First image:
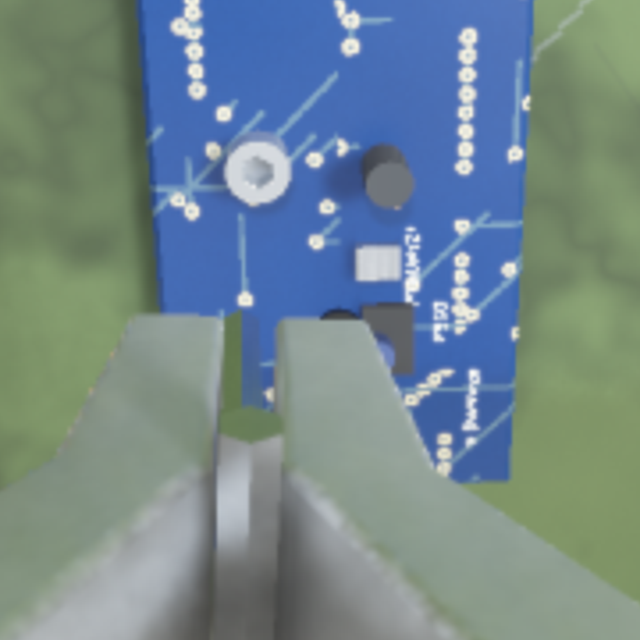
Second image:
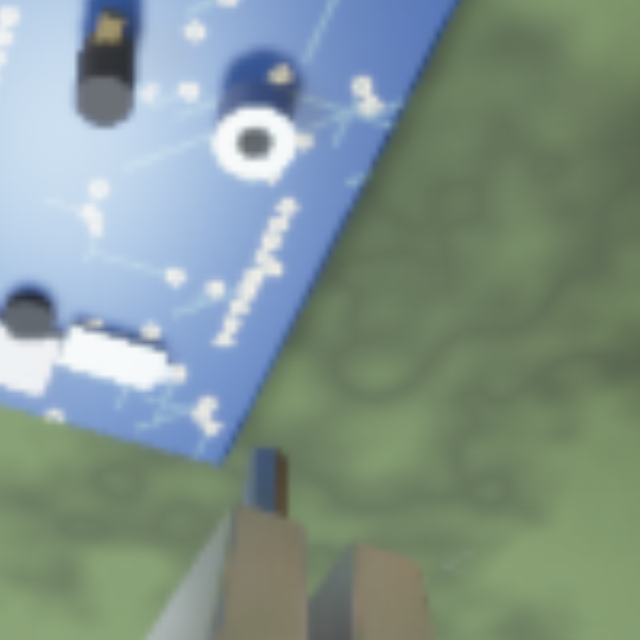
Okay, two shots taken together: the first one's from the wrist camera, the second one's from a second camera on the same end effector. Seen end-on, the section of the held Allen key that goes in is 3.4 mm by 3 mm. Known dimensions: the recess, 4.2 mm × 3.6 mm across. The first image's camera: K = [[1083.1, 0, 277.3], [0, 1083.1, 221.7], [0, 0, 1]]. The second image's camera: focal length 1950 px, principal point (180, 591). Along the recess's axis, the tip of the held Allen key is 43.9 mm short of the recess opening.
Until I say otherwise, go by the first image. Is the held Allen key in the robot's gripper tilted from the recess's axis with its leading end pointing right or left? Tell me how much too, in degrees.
1° left

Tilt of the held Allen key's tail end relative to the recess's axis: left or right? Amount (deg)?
1° right

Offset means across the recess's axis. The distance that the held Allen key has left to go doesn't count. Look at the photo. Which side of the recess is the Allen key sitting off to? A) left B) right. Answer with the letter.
A

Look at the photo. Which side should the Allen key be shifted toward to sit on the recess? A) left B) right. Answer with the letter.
B

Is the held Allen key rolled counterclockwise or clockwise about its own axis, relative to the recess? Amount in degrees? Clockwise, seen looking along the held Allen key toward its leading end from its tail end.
Unclear from this view: probably between 29° clockwise and 3° counterclockwise. I'd look again from closer, or from another side.
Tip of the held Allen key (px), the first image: (240, 326)
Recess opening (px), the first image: (257, 173)
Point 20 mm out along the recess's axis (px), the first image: (256, 231)
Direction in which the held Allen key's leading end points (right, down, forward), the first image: [-0.04, -0.35, 0.94]
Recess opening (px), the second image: (255, 143)
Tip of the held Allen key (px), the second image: (266, 458)
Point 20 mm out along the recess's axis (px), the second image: (256, 270)
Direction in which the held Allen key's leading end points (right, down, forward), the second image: [0.05, -0.72, 0.69]
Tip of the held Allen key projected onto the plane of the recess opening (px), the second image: (263, 152)
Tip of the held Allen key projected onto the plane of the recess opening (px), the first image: (248, 168)

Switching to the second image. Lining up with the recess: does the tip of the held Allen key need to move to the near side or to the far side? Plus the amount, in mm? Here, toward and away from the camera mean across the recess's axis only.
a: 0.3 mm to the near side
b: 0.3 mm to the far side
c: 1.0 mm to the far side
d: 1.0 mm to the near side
d

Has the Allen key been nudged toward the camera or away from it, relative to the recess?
Away from it
